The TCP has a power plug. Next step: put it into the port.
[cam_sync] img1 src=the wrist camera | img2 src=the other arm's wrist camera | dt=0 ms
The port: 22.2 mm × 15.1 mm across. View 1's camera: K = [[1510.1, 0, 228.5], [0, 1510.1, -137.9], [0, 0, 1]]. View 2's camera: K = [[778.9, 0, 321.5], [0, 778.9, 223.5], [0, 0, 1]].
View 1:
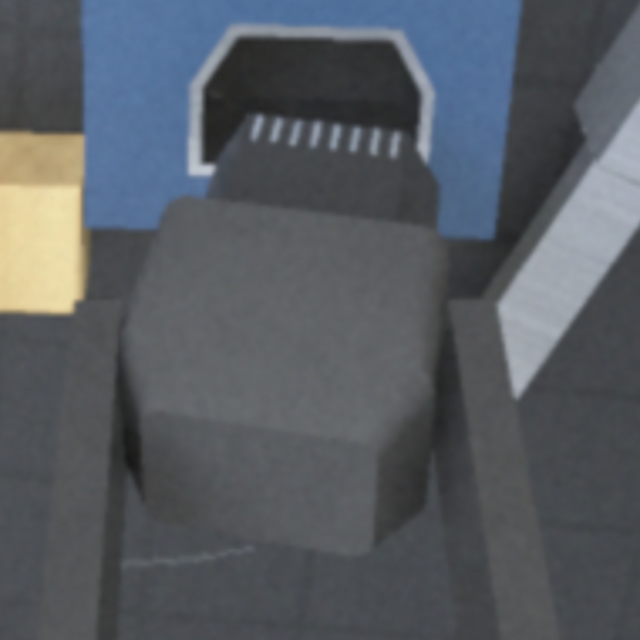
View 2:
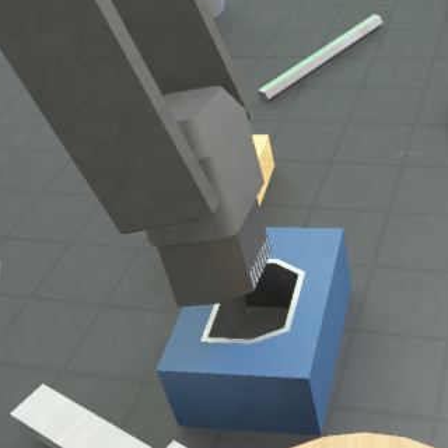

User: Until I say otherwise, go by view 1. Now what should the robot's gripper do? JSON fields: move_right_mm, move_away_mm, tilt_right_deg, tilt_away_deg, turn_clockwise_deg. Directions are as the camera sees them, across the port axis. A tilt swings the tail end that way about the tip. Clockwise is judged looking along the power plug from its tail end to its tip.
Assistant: {"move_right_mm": -0.7, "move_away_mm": -4.1, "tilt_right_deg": 12, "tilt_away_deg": -5, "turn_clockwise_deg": 2}
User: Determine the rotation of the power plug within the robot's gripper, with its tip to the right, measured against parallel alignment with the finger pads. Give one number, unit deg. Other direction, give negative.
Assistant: 12
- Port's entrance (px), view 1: (311, 103)
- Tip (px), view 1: (327, 182)
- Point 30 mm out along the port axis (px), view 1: (330, 290)
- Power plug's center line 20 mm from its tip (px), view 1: (292, 332)
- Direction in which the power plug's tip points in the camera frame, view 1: [0.21, -0.45, 0.87]
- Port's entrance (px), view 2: (256, 299)
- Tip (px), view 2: (229, 274)
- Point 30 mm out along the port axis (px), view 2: (227, 183)
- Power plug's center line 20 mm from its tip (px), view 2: (202, 185)
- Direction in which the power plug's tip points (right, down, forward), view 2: [0.20, 0.88, 0.44]
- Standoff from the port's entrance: 0.008 m
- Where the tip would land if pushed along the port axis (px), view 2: (237, 303)
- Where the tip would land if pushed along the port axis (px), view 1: (322, 138)
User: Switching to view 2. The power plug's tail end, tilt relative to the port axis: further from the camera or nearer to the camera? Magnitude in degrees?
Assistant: 13° further
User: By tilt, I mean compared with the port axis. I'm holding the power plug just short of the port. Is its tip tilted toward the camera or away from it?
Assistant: Toward the camera.
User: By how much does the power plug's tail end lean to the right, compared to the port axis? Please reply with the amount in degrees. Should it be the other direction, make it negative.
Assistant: -1
